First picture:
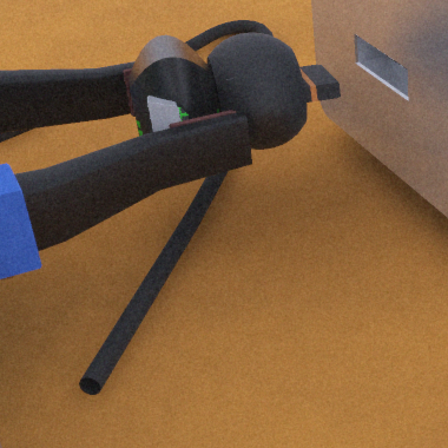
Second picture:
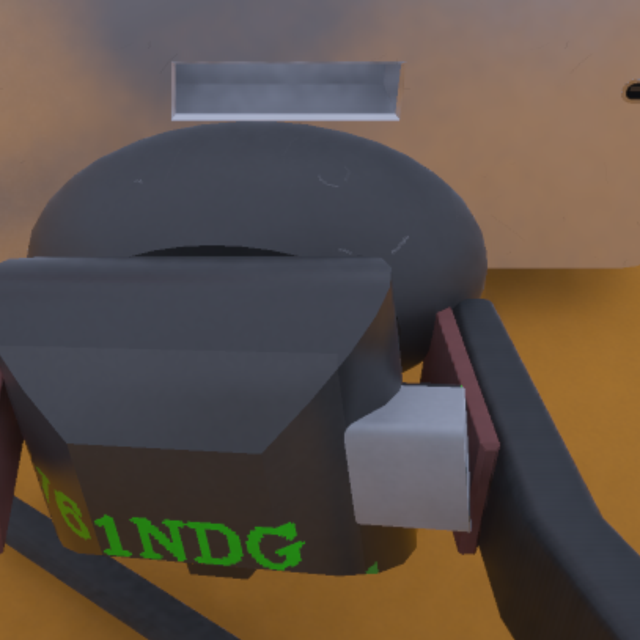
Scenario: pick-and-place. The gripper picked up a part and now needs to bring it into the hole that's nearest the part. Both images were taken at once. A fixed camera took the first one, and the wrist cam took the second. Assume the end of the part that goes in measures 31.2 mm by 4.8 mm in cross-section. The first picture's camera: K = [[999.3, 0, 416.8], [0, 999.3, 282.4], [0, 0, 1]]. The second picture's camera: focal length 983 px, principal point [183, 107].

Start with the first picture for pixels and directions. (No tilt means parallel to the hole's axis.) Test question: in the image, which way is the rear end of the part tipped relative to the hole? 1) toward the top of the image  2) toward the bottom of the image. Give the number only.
1

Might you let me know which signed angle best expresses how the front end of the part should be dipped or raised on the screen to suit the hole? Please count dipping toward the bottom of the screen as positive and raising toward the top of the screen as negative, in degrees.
-4°

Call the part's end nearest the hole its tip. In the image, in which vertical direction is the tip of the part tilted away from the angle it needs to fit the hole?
Down

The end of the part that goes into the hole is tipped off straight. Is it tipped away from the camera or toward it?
toward

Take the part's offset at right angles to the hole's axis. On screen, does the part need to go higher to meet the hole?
Yes

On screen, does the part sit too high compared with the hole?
No

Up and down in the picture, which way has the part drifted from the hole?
Down

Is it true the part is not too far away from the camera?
No

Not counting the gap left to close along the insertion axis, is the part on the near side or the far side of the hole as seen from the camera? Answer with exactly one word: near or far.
far
